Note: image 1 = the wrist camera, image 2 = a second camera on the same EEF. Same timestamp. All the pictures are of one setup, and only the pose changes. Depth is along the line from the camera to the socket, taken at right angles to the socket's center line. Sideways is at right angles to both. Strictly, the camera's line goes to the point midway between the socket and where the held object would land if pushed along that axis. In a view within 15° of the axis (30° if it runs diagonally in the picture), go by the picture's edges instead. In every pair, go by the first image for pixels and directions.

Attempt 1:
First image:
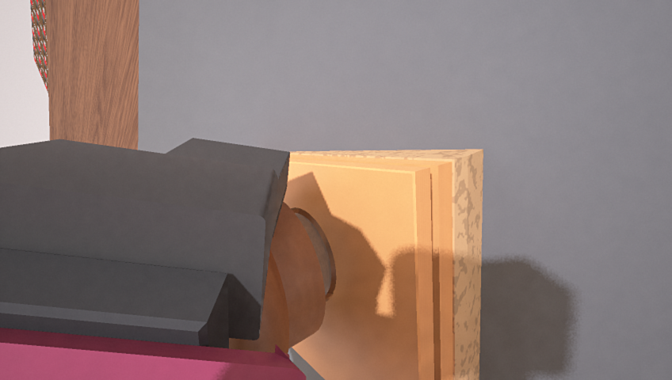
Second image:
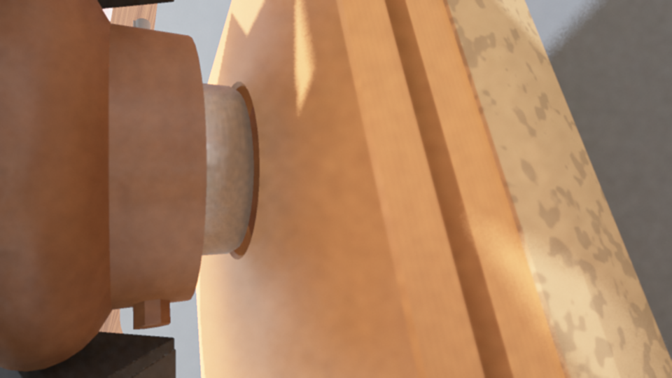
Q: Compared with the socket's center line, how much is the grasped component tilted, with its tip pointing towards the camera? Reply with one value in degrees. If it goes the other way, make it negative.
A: 0
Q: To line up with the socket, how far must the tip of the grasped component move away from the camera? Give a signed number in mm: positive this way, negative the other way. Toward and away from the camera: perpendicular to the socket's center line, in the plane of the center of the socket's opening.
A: 0
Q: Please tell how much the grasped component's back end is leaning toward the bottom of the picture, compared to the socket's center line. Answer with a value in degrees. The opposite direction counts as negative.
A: 0

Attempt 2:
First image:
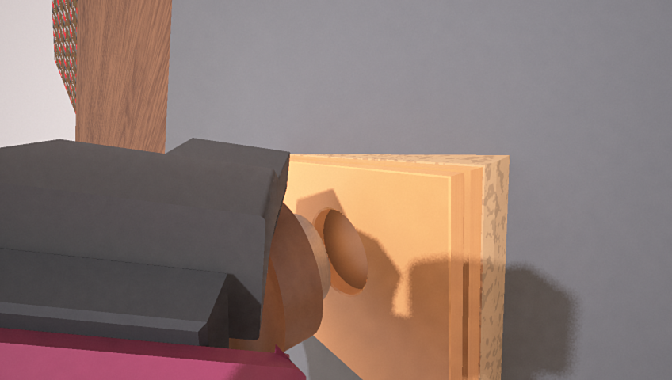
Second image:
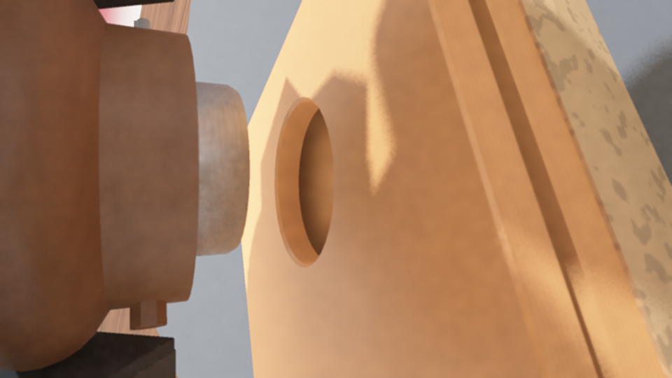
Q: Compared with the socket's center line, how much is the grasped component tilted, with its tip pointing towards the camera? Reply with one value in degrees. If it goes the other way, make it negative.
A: 0
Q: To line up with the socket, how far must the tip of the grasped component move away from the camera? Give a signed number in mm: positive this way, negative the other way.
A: 1
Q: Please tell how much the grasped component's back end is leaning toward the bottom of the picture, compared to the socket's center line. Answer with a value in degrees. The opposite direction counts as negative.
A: 0

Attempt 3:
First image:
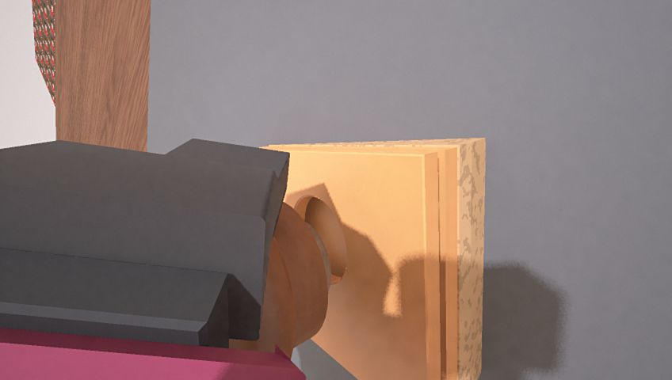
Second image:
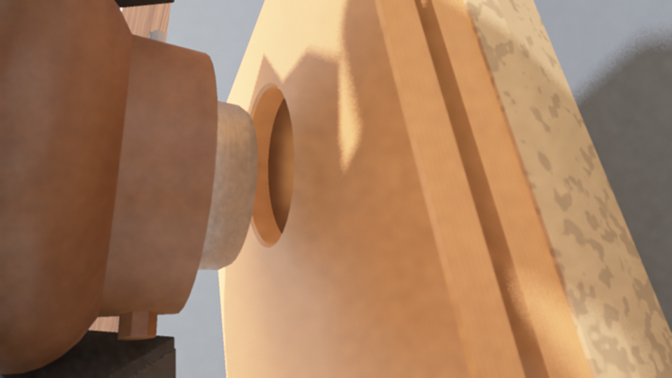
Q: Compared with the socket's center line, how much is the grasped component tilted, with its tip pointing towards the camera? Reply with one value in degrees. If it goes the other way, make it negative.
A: -6
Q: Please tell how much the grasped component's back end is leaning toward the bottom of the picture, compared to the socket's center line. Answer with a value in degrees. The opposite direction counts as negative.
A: -2

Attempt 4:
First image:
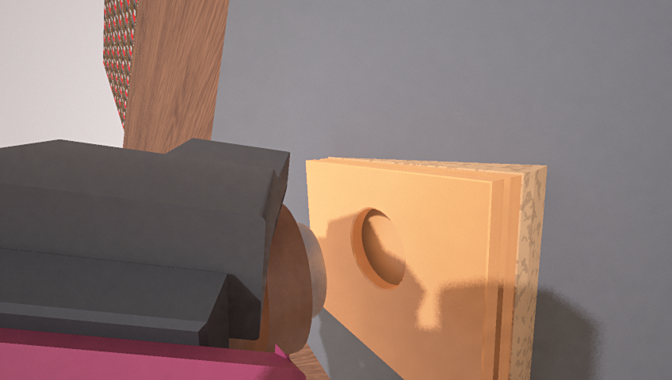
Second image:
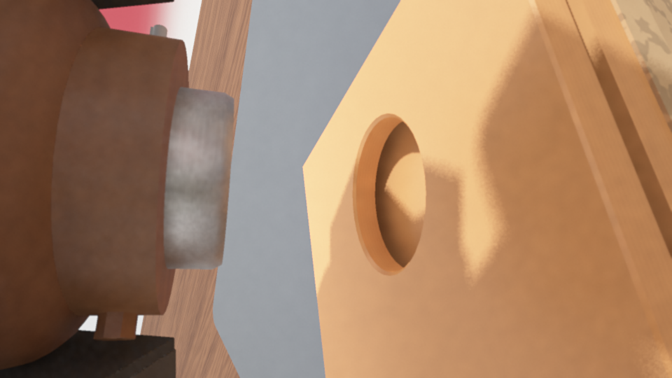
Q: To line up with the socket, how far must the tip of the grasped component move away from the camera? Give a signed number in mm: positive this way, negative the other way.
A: 3
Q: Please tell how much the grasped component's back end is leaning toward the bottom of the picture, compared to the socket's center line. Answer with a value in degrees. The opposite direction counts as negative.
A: -6

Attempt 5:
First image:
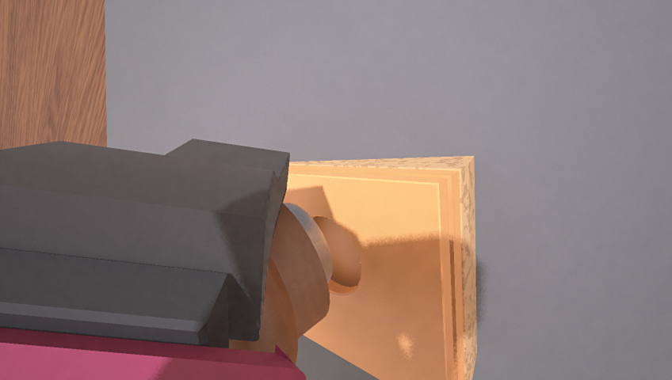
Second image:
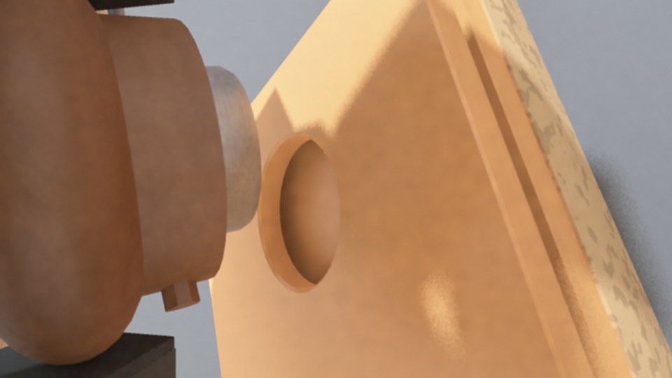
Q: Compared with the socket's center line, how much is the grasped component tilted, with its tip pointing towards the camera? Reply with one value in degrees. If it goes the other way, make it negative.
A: 10
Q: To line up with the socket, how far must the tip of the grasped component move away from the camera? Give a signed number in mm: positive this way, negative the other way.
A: 9
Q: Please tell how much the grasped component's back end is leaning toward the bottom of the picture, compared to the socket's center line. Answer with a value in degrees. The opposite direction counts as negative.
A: 1

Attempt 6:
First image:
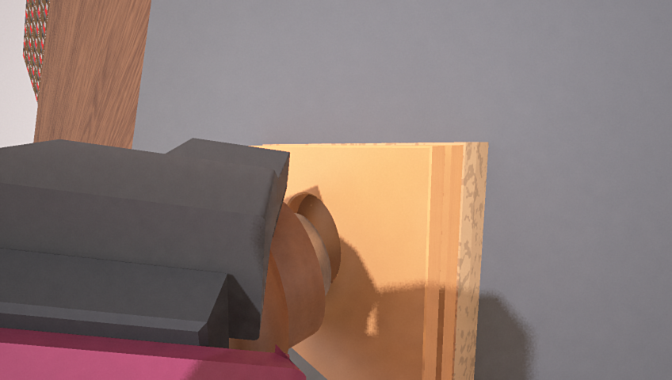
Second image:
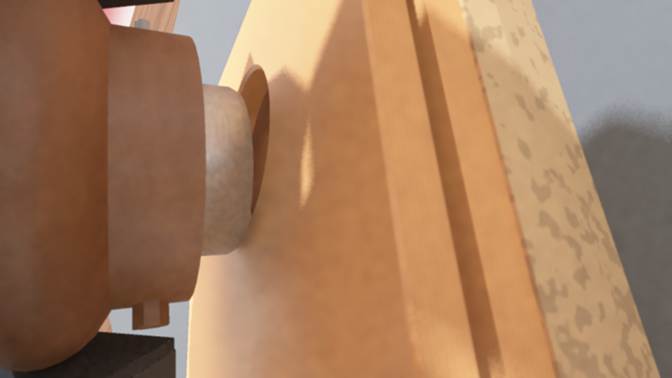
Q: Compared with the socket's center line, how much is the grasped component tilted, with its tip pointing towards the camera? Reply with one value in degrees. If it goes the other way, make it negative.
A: 4
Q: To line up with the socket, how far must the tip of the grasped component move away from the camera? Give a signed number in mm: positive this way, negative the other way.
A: -2
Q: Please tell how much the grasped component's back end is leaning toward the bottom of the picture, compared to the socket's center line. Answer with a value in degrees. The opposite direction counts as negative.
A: 4
